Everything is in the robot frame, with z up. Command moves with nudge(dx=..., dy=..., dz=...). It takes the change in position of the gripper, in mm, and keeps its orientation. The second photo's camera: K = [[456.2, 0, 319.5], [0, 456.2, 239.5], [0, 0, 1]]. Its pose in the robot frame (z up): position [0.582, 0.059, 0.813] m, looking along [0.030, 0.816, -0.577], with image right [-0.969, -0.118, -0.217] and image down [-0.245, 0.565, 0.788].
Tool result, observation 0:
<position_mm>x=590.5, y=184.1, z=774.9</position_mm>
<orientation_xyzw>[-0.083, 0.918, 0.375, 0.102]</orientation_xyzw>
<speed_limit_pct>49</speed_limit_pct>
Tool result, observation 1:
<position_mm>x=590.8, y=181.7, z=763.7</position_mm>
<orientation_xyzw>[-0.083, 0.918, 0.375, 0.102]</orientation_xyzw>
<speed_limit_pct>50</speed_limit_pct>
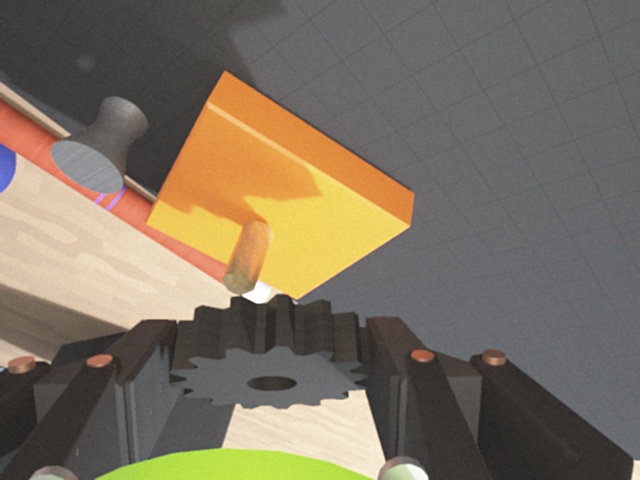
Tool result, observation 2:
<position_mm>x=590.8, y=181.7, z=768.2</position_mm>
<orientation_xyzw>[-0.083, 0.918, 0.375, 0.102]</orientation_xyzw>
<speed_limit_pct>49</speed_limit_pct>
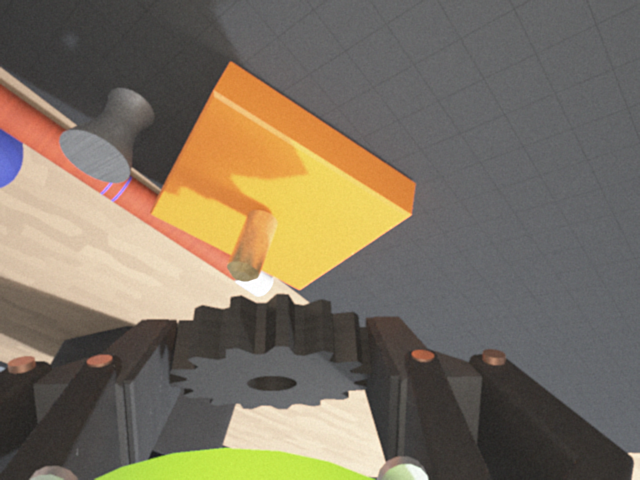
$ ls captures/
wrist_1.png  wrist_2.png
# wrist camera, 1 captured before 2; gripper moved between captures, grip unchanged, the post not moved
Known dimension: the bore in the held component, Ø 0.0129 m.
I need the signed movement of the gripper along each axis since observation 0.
x=0.3, y=-2.4, z=-6.7
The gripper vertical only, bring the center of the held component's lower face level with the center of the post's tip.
nudge(dx=0.0, dy=0.0, dz=-17.0)
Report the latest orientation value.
[-0.083, 0.918, 0.375, 0.102]
